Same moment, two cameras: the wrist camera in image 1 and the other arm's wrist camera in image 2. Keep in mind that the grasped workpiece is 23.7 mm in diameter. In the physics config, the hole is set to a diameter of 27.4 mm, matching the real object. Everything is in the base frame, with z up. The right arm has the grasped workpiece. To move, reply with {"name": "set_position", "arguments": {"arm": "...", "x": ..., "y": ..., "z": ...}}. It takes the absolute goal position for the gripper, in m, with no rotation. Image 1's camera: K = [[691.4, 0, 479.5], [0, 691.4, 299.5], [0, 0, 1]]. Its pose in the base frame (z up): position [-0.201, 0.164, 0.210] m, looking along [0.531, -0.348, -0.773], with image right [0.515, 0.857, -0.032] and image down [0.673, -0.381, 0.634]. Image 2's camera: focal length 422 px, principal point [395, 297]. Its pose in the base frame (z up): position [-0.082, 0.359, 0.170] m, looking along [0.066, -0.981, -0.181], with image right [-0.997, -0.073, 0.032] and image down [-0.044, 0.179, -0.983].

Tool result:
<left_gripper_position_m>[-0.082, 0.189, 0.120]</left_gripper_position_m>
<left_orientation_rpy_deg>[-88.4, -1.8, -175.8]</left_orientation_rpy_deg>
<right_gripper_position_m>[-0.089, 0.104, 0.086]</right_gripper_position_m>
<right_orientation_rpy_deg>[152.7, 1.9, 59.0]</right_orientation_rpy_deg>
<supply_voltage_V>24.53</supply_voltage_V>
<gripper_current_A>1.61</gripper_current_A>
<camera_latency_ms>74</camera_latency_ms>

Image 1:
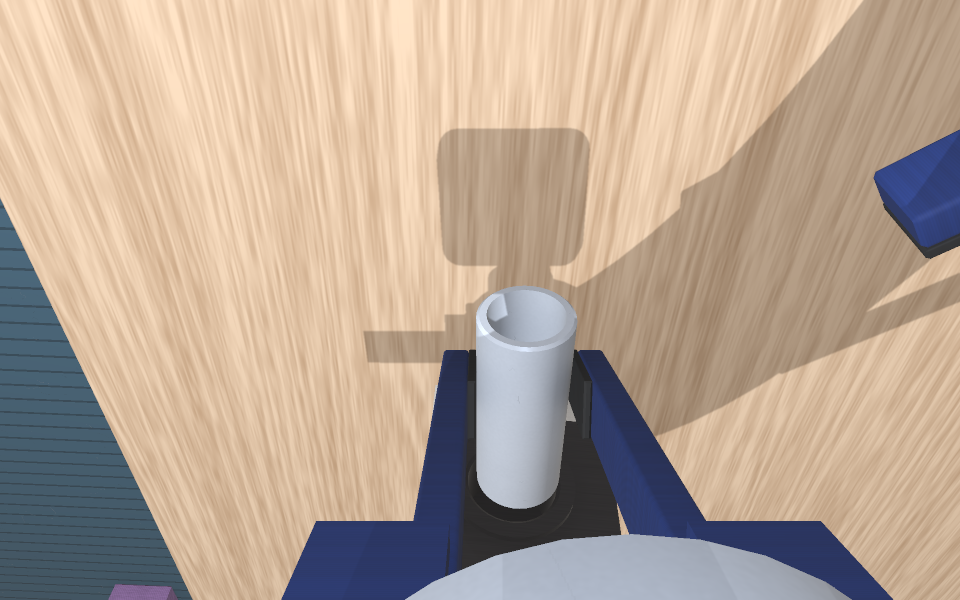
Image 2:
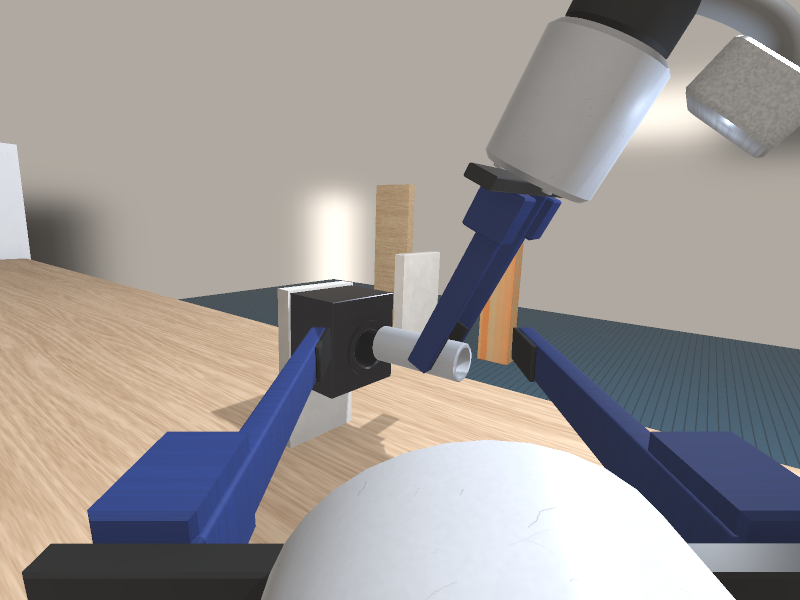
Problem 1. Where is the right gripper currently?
[-0.089, 0.104, 0.086]

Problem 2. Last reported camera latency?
74 ms

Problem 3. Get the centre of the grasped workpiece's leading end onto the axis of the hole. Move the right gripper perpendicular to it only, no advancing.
{"name": "set_position", "arguments": {"arm": "right", "x": -0.089, "y": 0.104, "z": 0.079}}
